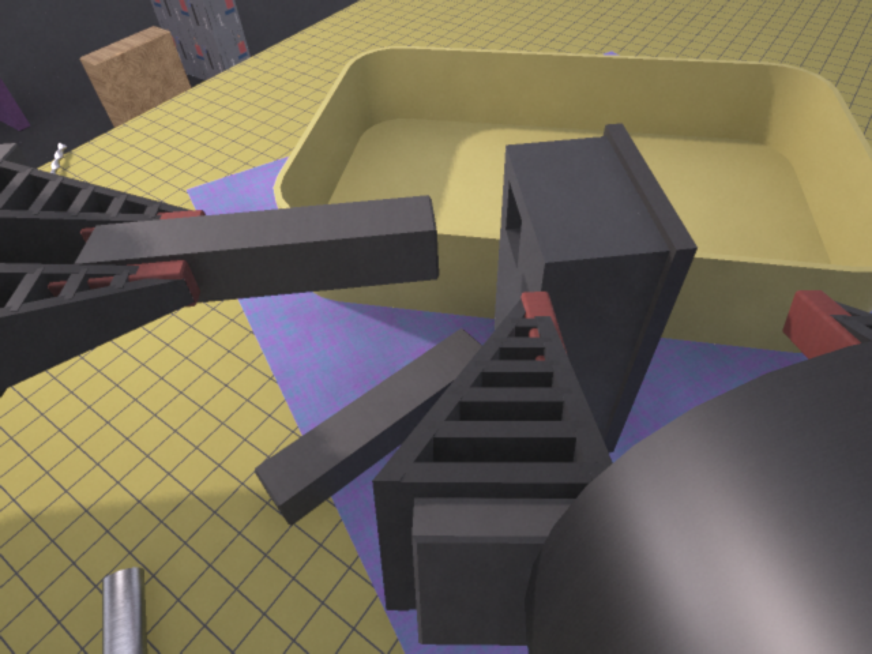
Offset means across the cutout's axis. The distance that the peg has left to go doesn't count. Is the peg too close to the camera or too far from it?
Too close

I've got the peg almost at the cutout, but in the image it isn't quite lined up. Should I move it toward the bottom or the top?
top
